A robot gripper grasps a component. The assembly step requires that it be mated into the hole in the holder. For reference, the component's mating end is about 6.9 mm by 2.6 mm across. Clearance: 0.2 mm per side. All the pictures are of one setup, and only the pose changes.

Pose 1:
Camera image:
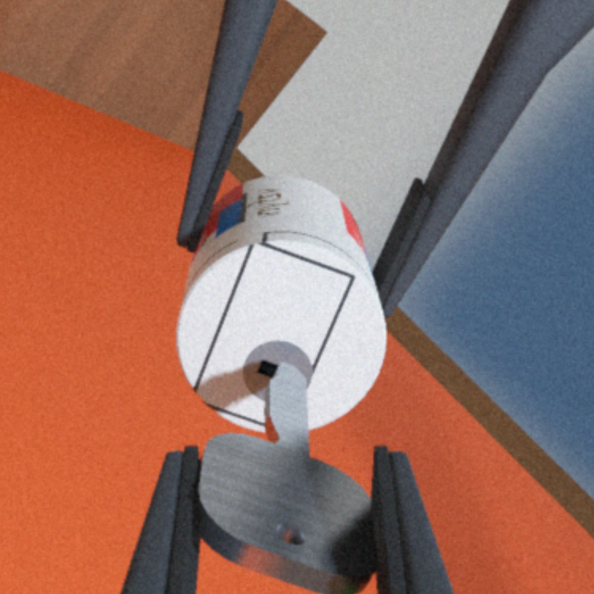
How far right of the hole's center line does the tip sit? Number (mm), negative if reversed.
+1
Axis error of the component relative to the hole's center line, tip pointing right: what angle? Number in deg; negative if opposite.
+1
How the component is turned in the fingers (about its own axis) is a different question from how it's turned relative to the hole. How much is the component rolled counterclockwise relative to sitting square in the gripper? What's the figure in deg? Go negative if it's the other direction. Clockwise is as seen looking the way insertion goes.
-23
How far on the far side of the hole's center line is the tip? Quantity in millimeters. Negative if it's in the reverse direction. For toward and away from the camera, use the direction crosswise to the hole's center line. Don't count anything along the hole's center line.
-3
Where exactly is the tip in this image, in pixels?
x=285, y=369
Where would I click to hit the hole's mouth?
x=277, y=372

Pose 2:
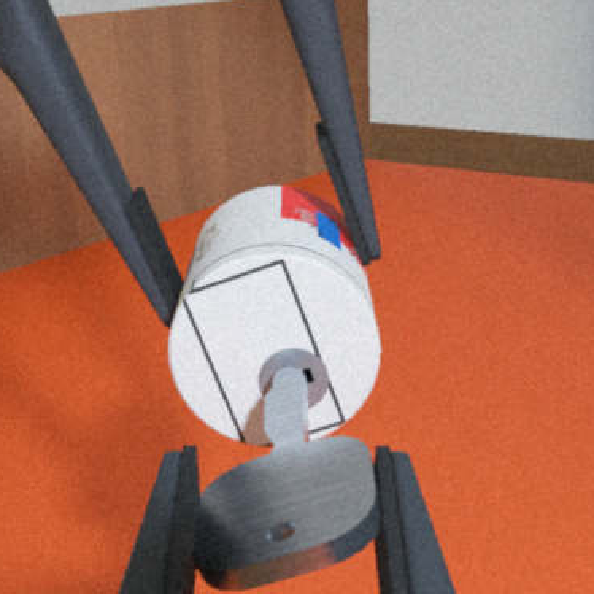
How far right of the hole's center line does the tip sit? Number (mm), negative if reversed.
-1
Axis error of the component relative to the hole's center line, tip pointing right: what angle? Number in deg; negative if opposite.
0
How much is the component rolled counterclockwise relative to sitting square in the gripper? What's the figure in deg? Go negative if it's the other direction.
+20
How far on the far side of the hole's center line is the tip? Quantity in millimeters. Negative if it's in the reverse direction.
-2
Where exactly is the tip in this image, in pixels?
x=285, y=374
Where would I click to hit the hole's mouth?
x=293, y=380
